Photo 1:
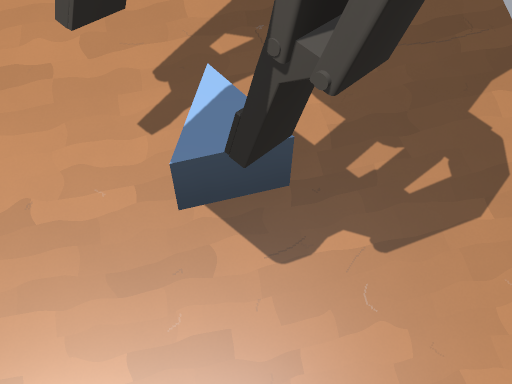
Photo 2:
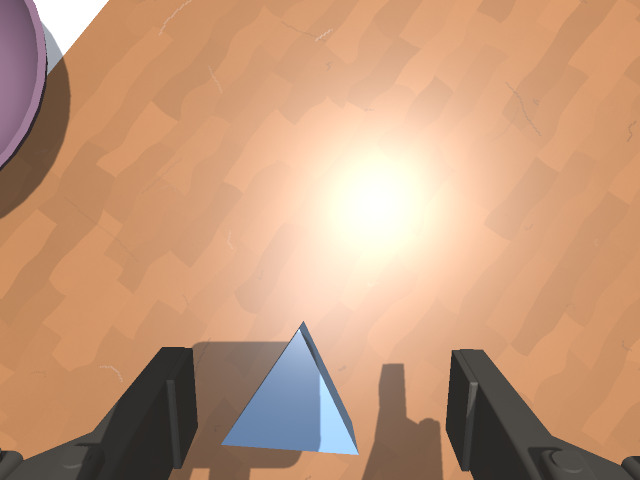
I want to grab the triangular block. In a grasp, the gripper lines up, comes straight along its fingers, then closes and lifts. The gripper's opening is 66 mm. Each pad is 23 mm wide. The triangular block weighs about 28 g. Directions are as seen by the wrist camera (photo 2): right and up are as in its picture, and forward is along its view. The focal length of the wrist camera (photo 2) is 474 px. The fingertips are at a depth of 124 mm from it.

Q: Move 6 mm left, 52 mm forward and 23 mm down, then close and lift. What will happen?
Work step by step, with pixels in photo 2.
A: Open fingertips: [217, 405] and [395, 406]
Their height above the table: 14 mm
Way in: clear.
The fingers overlap it by 25 mm from their tips.
Width at the pads: 44 mm
Once gripped, the pads press on it head-on.
Weight: about 28 g
Center of mass: [296, 395]
The pads can hold that.
Answer: It's held firmly, and lifts cleanly.
